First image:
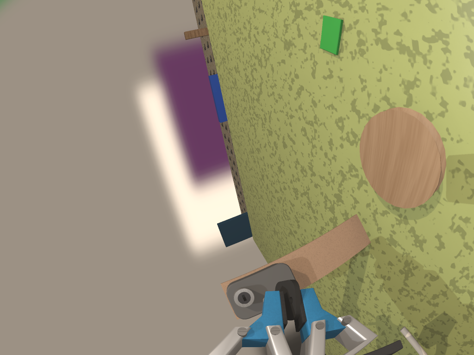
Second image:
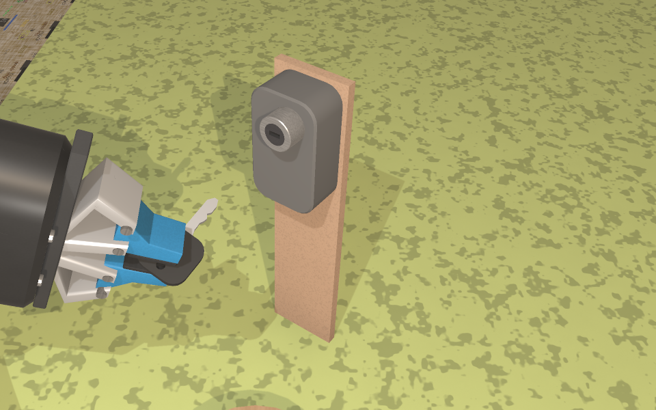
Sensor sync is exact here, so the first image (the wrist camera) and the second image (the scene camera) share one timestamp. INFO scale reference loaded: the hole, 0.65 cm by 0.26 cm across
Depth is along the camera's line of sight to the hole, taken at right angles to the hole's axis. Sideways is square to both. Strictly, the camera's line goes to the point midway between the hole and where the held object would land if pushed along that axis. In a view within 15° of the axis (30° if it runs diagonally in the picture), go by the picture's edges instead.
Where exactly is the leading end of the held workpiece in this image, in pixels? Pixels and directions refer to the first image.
(264, 300)

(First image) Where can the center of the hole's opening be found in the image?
(244, 298)

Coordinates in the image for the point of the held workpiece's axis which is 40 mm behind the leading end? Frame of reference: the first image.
(293, 299)

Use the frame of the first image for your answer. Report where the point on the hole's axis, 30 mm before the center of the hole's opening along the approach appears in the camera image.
(246, 303)

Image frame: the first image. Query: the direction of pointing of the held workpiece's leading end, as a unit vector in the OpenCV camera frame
[-0.28, 0.55, 0.79]

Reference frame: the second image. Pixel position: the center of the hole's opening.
(274, 134)

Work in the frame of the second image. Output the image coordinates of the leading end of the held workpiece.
(216, 199)

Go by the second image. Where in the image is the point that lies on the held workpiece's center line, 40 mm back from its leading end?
(161, 265)

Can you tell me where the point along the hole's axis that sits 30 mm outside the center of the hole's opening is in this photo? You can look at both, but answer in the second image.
(234, 163)

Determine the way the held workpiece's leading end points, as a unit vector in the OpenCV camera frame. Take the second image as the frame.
[0.52, -0.72, 0.47]

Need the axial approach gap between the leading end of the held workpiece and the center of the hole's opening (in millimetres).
44.0 mm

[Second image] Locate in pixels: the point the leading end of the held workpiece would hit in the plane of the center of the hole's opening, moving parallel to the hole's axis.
(274, 155)

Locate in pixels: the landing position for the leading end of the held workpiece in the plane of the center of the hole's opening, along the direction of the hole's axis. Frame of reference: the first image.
(256, 292)

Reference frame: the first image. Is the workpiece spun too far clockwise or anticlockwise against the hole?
clockwise

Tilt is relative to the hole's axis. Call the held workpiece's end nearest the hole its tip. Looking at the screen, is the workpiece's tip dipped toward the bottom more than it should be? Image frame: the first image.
Yes

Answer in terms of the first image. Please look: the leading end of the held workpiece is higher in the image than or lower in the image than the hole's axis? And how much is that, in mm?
Higher, 5.1 mm
